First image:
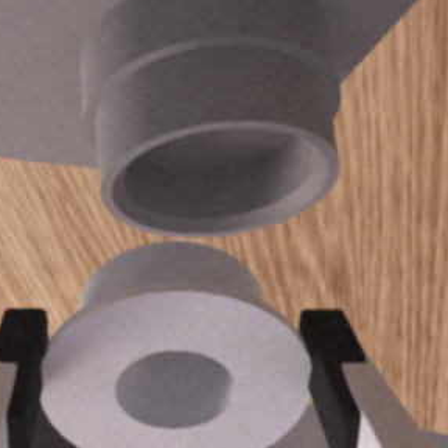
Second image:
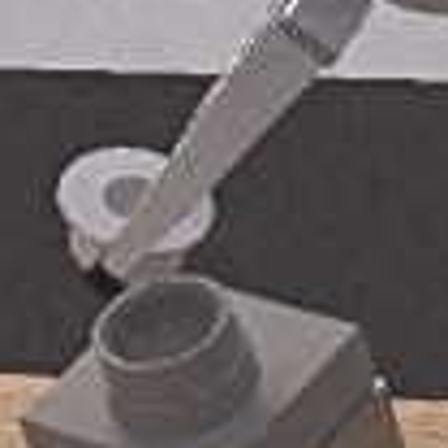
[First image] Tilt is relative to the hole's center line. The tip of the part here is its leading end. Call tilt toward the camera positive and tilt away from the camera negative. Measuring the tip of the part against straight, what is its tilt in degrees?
-26°
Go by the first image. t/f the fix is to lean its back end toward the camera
false
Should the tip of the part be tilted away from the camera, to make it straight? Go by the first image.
No
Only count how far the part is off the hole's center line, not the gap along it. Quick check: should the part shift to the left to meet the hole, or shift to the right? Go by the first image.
It should shift to the right.
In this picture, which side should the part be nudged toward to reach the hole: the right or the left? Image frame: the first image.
It should be nudged toward the right.
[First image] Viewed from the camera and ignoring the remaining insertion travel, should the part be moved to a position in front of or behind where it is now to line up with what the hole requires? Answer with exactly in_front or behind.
in_front
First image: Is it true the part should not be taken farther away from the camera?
Yes
